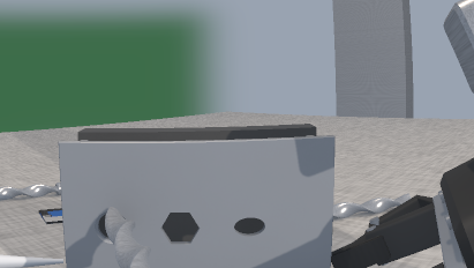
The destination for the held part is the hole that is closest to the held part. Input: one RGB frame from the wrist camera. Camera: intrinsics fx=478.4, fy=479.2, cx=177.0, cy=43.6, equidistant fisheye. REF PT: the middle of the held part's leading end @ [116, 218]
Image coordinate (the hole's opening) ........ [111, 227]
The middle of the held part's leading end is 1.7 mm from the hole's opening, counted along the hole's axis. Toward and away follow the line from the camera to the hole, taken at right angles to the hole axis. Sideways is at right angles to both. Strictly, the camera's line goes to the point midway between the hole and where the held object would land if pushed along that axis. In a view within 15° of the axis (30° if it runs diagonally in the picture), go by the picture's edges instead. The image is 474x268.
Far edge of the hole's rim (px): [105, 239]
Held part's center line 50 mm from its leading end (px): [138, 264]
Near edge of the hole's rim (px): [118, 216]
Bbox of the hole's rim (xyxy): [97, 214, 126, 241]
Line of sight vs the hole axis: 22°
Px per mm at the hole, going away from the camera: 2.3
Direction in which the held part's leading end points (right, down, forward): [-0.25, 0.07, 0.97]
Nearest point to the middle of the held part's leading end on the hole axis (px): [110, 229]
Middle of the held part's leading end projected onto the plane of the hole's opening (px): [117, 217]
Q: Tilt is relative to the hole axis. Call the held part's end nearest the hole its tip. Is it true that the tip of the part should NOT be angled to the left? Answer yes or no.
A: yes
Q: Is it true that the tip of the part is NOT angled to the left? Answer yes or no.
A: no
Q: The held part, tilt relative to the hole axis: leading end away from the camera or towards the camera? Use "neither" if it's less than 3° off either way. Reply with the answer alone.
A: Away
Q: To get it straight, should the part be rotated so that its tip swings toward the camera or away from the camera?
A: Toward the camera
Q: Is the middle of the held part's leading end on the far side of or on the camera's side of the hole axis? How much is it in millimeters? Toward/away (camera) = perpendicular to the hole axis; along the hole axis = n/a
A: Camera's side, 5.2 mm
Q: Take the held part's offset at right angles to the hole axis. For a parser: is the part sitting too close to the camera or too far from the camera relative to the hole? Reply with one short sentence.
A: It is too close to the camera.
